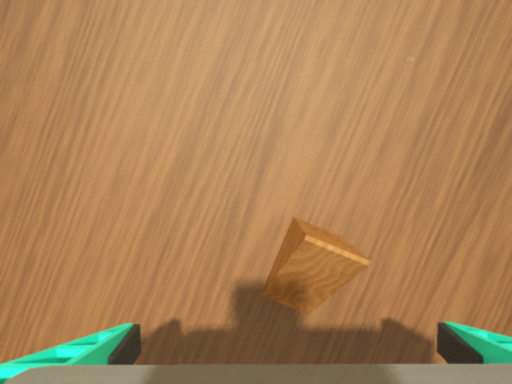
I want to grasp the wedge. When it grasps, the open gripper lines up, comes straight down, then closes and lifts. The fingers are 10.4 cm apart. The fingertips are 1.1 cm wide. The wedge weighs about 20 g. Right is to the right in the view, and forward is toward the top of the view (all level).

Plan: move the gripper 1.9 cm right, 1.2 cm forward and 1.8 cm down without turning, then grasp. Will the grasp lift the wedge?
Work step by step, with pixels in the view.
Open fingertips: [202, 287] and [461, 286]
Their height above the table: 4.5 cm
Way in: clear.
Between the pads: nothing. They close 0.2 cm to the side of it.
Answer: No.
